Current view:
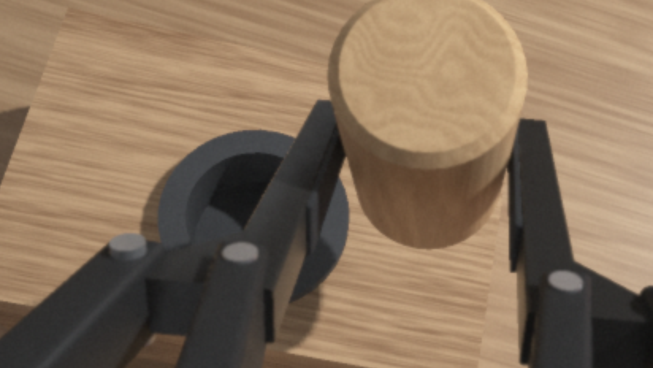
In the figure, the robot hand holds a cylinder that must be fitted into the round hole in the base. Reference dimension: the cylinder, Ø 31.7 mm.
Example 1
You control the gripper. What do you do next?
Tilt the cylinder's upper end 7° right and 5° to the far side, pivoting on its lower end. Move the cylinder 39 mm left. Then push it straight in.
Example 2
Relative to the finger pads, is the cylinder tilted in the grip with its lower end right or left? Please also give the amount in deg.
0°
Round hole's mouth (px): [255, 214]
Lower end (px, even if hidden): [428, 181]
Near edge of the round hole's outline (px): [246, 278]
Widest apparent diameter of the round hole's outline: 138 px
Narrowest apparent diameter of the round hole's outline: 125 px
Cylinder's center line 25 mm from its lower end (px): [428, 141]
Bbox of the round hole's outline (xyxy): [186, 152, 323, 278]
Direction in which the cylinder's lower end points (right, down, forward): [-0.05, 0.27, 0.96]
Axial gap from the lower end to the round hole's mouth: 32 mm
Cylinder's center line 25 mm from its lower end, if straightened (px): [445, 131]
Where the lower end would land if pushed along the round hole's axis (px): [411, 229]
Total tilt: 9°
